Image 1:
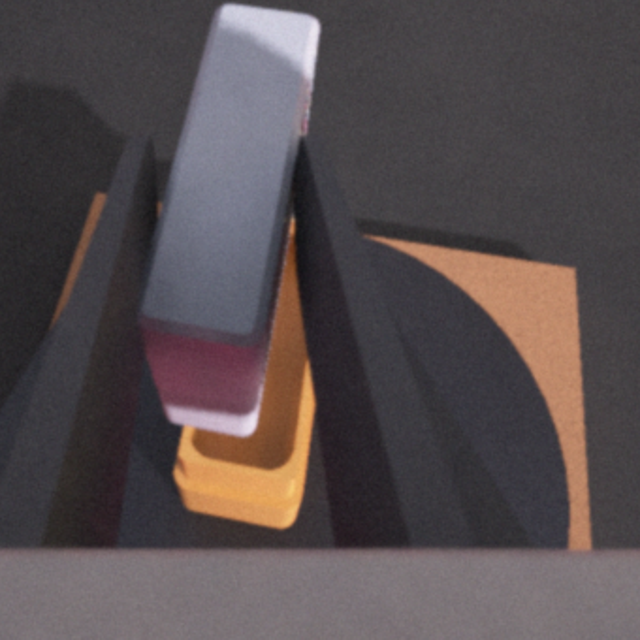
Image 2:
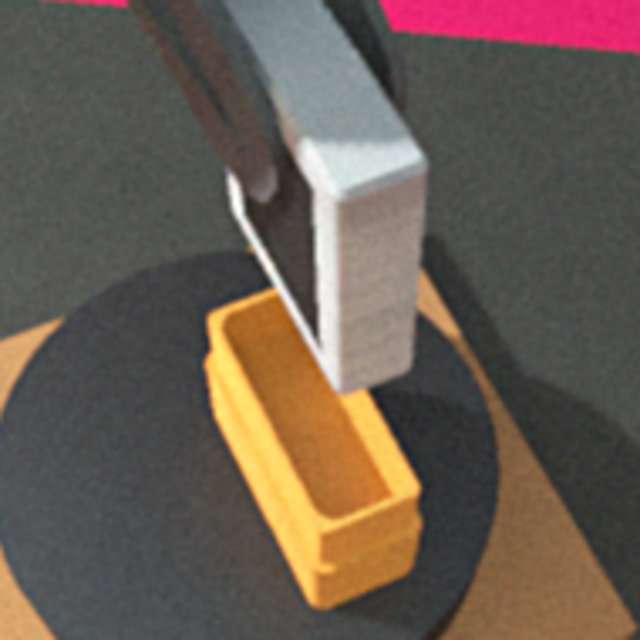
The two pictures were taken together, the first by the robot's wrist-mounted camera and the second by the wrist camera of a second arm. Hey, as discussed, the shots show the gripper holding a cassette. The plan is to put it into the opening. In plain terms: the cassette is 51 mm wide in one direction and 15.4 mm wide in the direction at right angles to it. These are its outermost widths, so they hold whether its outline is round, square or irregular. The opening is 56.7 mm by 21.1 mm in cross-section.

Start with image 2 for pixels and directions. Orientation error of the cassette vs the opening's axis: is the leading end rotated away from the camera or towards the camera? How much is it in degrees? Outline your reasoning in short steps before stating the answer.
If it were straight, the cassette would be seen about 39° from end-on
It's seen about 41° from end-on
Its upper end leans 41 - 39 = 2° away from the camera, so its leading end points towards the camera
Answer: towards, 2°

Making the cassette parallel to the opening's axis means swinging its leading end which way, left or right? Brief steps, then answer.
Leading end at (319, 286)
30 mm back along its center line: (313, 157)
If it were straight, that would be at (319, 163)
The difference has a component of 5.8 px left
At about 6.1 px/mm, that's 5.8 / 6.1 = 1.0 mm
Its upper end leans asin(1.0 / 30) = 2° that way, so its leading end points right
Answer: left

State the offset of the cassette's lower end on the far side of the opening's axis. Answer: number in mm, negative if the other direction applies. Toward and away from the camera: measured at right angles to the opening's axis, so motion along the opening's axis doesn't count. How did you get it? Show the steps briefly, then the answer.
Image 2: leading end at (319, 286), opening at (311, 400)
Image 1: leading end at (236, 290), opening at (261, 331)
Let g be the gap along the axis, d the offset away from image 2's camera, and s the offset to the right in image 2
s ≈ 1.8 mm
In image 2 it looks 21.1 mm out along the axis: 0.54 g + 0.84 d - 0.01 s = 21.1
In image 1 it looks 7.0 mm out along the axis: 0.39 g - 0.79 d + 0.48 s = 7.0
Solving: g = 29.0 mm, d = 6.5 mm
Answer: 6.5

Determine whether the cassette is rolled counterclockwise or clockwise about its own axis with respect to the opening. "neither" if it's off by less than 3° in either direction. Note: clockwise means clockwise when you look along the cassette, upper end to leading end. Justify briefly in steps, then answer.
Across its leading end, its midline runs from (288, 298) to (350, 274)
Matched to the opening, that would run from (288, 299) to (350, 274)
So it's rolled about 0°
Answer: neither

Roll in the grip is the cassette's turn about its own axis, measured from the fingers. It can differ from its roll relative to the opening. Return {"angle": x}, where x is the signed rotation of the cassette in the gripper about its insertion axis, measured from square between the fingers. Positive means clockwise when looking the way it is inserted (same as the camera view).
{"angle": 11}

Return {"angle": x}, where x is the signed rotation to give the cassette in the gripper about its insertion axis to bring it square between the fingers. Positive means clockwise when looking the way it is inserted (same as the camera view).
{"angle": -11}

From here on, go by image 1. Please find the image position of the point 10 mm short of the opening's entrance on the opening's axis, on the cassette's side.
(262, 312)

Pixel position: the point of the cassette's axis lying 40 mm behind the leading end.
(236, 177)

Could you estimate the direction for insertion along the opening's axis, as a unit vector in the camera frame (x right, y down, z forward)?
[0.01, 0.55, 0.84]

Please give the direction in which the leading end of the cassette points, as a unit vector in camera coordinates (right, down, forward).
[0.01, 0.50, 0.86]

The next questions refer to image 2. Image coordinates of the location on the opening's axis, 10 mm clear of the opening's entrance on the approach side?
(310, 373)

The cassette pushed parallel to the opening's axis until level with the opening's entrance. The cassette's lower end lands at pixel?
(319, 375)

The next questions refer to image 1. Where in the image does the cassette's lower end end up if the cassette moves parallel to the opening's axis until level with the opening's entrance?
(237, 349)

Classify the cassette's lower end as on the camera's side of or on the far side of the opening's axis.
camera's side

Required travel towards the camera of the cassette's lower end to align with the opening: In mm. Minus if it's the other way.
-4.4
